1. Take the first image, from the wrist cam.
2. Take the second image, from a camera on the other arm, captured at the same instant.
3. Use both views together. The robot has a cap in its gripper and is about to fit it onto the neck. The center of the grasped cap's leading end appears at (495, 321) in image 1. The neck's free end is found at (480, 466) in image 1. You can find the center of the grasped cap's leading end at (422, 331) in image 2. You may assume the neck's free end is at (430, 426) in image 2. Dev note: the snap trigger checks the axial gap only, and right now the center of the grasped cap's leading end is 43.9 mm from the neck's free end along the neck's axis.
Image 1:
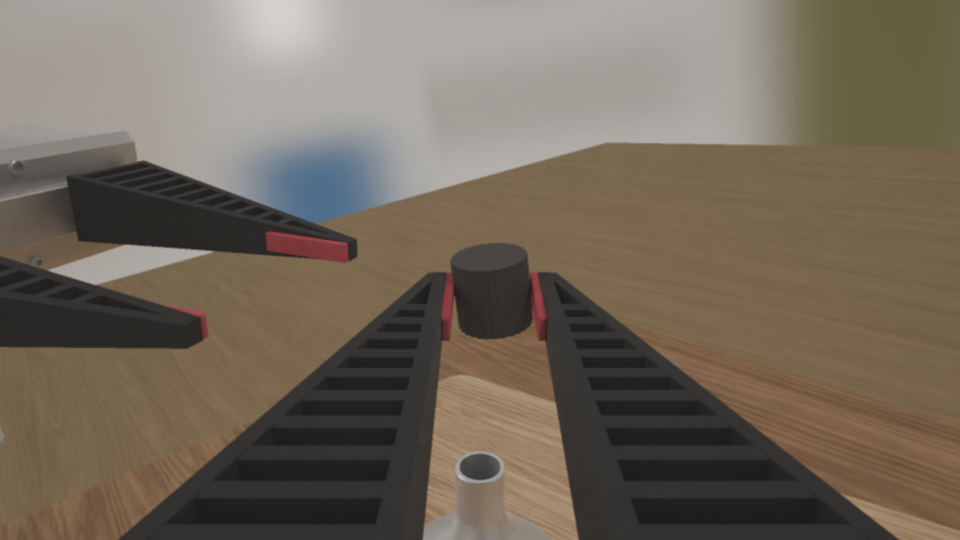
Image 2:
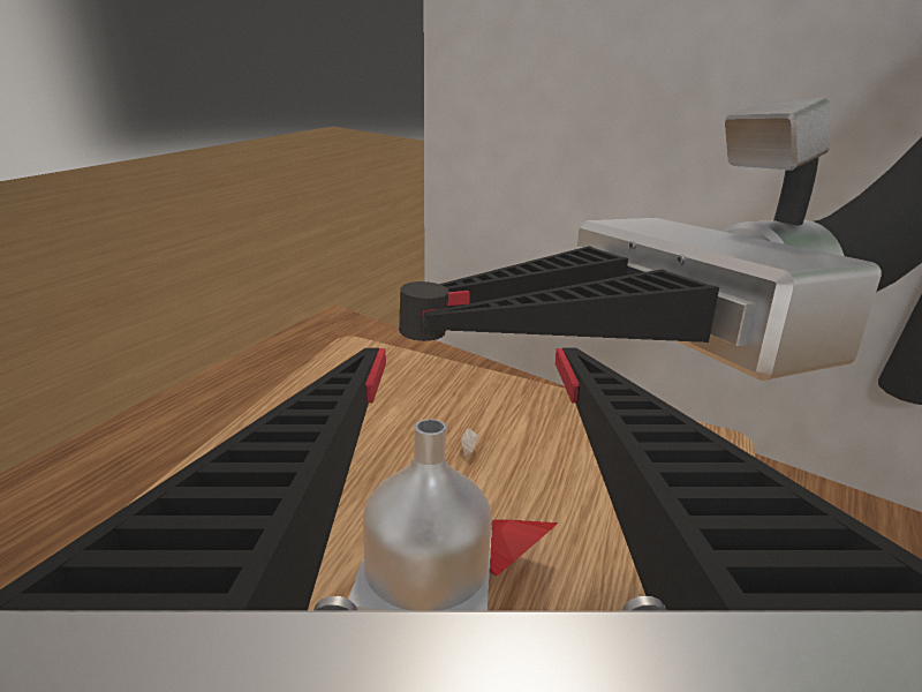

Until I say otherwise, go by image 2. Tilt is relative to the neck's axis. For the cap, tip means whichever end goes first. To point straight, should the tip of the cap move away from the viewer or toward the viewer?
toward
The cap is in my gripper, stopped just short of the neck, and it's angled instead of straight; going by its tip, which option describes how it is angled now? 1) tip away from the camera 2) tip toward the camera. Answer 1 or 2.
1
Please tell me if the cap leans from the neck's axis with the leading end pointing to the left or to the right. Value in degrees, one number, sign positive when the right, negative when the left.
-2
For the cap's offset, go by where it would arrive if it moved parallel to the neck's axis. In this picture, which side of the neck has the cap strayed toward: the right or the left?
It has strayed toward the left.
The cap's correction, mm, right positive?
5 mm
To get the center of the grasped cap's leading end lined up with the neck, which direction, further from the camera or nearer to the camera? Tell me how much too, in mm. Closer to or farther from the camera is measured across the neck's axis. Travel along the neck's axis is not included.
3 mm nearer
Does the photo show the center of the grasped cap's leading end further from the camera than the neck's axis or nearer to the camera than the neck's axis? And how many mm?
3 mm further
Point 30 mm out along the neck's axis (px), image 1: (479, 374)
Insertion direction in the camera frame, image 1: [0.00, 0.93, 0.38]
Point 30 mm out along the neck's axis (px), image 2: (432, 364)
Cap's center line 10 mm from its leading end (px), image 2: (423, 309)
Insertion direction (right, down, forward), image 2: [-0.05, 0.93, 0.35]
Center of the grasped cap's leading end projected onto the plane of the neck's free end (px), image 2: (420, 423)
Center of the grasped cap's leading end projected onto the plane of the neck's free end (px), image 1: (494, 458)
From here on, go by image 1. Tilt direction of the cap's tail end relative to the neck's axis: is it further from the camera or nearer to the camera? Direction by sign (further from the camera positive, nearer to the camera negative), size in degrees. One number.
0
